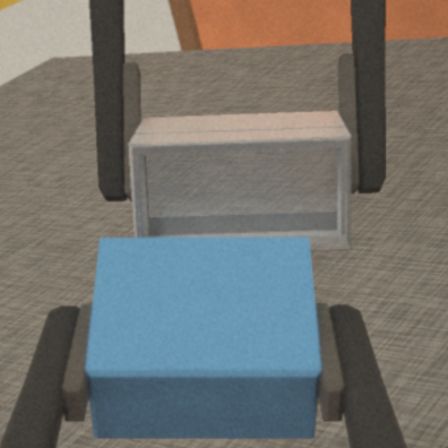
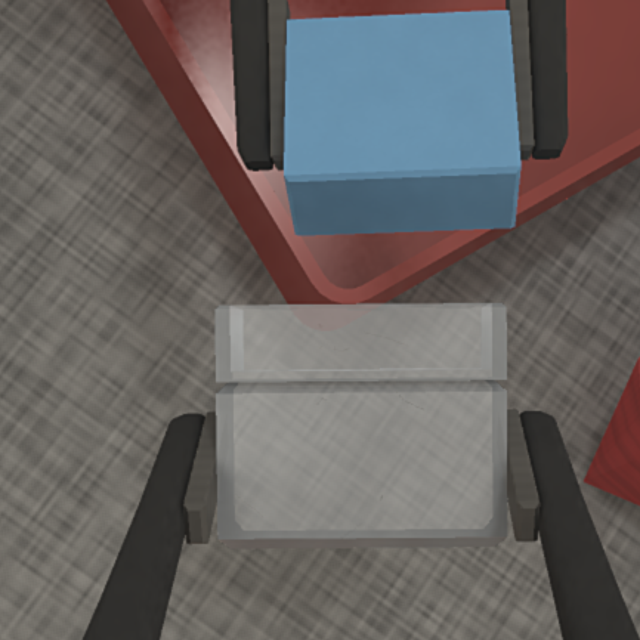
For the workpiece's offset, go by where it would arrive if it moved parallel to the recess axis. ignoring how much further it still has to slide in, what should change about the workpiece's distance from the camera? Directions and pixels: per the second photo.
make it closer
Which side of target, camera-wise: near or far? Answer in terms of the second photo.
Far.
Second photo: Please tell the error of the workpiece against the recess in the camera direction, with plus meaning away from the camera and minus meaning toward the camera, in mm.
+6.3 mm
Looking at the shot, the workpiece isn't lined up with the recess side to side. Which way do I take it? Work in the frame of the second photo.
Left
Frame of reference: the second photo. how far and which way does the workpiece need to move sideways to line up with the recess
4.5 mm left
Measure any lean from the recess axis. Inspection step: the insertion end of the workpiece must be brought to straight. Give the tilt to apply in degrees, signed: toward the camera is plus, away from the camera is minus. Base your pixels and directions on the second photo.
-27°
